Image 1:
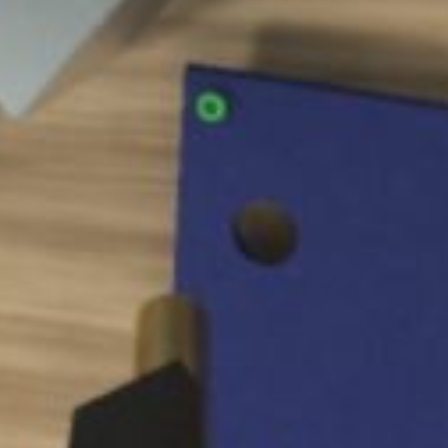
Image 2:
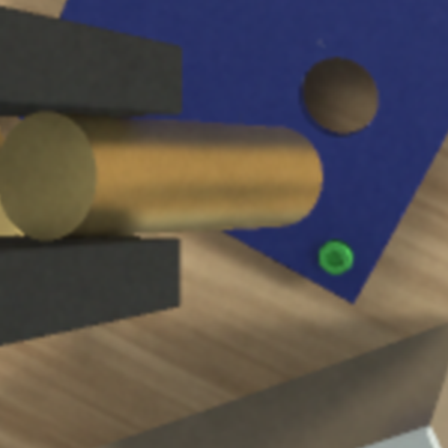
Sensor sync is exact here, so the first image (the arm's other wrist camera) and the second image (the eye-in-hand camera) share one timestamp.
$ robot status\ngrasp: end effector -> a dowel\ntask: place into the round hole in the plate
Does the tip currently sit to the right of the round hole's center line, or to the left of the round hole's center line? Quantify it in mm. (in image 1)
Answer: 1.2 mm left

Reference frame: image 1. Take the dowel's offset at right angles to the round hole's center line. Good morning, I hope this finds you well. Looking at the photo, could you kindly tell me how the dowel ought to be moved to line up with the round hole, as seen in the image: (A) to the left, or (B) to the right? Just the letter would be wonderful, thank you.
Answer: B

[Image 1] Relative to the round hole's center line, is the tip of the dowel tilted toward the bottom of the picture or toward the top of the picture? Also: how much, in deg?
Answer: 7.0° up

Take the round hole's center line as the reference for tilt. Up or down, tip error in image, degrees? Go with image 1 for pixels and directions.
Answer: Up 7.0°

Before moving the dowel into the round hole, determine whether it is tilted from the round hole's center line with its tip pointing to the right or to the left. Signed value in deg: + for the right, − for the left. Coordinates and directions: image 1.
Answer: -19.4

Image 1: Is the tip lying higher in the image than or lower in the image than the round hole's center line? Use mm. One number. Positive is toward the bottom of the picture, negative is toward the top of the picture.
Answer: -0.1
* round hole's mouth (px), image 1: [265, 233]
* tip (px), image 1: [172, 326]
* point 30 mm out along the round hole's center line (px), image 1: [203, 303]
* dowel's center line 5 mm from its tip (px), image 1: [171, 345]
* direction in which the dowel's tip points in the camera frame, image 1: [-0.05, -0.50, 0.86]
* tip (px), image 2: [277, 176]
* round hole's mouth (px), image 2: [338, 97]
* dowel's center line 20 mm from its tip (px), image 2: [179, 176]
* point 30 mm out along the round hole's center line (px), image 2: [288, 150]
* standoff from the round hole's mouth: 39.6 mm
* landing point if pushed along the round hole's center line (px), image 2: [345, 101]
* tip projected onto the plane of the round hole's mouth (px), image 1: [258, 232]

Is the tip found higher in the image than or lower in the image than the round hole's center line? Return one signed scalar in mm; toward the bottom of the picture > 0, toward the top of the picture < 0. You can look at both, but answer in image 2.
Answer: 0.5
